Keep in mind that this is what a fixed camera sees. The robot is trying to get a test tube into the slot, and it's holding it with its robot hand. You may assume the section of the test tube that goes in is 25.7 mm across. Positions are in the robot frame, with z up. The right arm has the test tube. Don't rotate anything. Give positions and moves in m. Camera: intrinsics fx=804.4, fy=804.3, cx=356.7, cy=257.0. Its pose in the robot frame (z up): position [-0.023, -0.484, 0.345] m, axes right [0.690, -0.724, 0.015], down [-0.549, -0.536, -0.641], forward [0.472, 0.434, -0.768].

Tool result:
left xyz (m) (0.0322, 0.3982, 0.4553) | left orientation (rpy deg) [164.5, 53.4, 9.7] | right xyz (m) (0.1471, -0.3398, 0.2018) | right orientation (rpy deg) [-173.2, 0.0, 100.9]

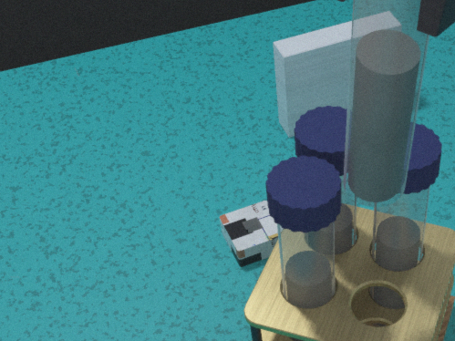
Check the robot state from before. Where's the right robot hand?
(0.1471, -0.3398, 0.2018)
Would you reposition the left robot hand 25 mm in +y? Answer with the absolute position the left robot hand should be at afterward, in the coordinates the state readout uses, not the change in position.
(0.0322, 0.4232, 0.4553)
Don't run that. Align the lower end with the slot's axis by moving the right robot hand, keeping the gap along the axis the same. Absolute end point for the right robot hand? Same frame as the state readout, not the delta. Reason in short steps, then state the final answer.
Now at (0.1471, -0.3398, 0.2018)
Move by (0.0008, -0.0052, 0.0000)
x: 0.1471 + 0.0008 = 0.1479
y: -0.3398 - 0.0052 = -0.3450
z: 0.2018 + 0.0000 = 0.2018
Answer: (0.1479, -0.3450, 0.2018)
